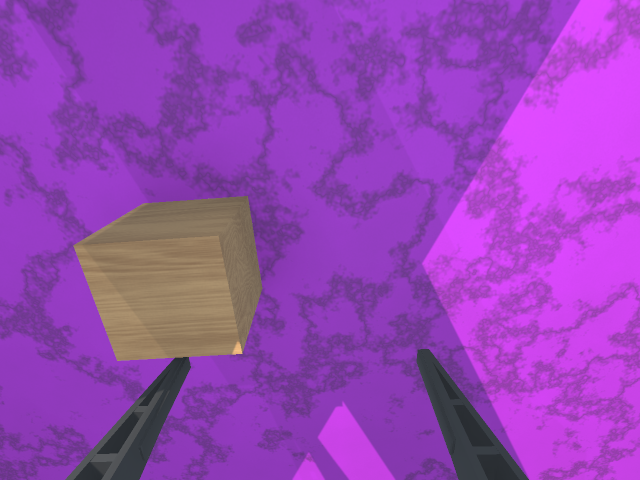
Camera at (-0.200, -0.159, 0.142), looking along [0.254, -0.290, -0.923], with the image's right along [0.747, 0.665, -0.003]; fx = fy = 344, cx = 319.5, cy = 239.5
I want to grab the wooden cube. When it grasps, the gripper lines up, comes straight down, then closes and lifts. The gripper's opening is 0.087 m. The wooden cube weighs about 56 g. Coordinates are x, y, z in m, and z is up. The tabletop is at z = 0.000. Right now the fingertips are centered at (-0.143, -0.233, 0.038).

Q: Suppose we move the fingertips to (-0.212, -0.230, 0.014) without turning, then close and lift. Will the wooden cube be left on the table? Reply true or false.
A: false

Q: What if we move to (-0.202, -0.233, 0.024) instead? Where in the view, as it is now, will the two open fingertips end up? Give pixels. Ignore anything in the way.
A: (74, 252) and (302, 246)

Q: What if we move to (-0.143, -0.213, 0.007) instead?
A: (239, 285) and (432, 279)
